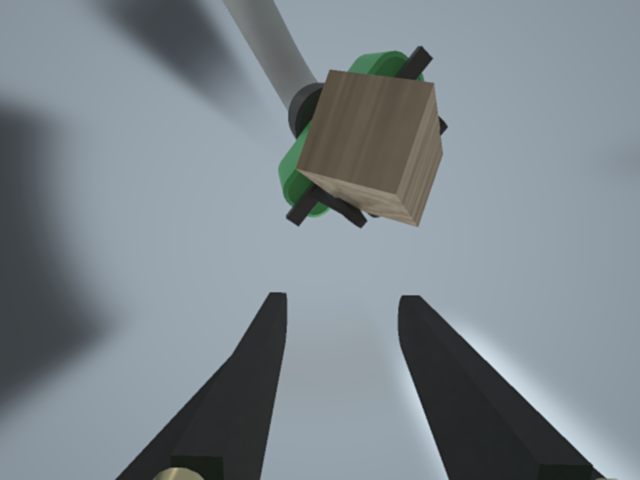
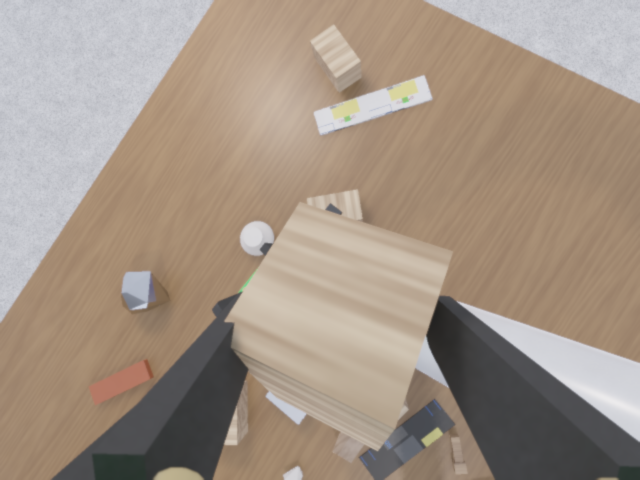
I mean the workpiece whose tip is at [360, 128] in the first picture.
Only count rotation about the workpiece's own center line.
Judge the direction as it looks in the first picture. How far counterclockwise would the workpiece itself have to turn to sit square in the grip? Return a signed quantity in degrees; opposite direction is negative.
-25
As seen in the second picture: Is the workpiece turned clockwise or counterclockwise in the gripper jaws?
clockwise
